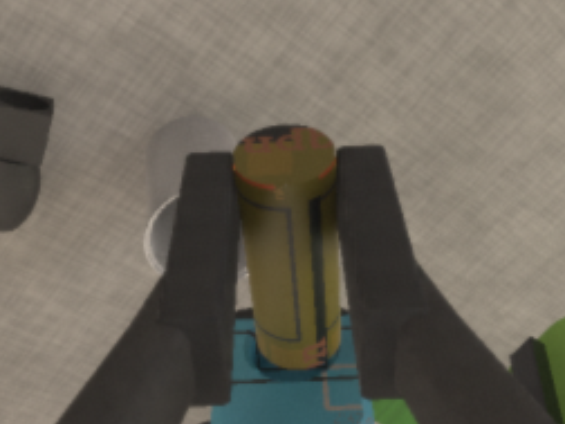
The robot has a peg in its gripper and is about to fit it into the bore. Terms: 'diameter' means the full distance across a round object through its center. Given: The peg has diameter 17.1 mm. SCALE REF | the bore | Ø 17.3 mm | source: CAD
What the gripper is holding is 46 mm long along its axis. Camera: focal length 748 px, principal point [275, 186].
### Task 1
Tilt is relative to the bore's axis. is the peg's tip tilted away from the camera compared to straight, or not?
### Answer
yes
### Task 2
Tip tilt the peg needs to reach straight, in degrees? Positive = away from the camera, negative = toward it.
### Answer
-5°
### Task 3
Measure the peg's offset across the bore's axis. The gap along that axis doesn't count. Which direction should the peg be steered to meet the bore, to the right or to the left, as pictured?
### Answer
It should be steered to the left.
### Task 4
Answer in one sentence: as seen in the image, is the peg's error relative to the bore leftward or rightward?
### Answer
Its error is rightward.
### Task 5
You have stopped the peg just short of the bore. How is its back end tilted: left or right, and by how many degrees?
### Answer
Left, 2°
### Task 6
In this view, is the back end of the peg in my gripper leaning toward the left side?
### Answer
Yes
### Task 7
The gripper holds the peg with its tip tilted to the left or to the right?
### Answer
The tip is tilted to the right.
